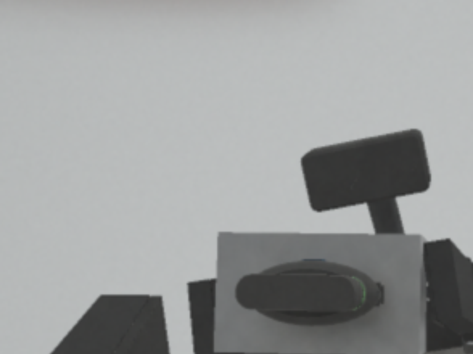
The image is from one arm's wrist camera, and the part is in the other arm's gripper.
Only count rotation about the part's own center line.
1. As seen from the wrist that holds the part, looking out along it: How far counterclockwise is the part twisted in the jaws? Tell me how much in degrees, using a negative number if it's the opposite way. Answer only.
10
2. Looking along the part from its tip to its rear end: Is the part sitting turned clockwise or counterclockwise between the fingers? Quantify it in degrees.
Clockwise, 10°
